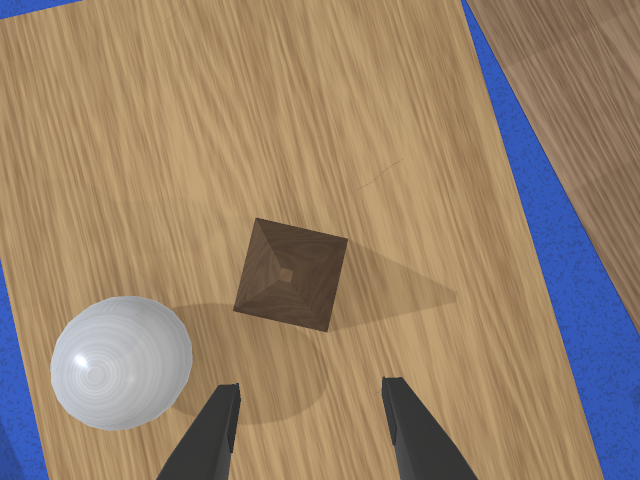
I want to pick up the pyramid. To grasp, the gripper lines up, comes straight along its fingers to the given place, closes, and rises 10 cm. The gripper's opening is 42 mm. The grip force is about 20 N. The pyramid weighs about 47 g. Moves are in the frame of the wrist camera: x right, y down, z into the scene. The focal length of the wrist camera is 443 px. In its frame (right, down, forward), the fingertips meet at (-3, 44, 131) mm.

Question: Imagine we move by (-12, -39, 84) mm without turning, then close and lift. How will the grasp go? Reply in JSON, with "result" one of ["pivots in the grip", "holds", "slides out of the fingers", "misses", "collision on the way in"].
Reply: {"result": "slides out of the fingers"}
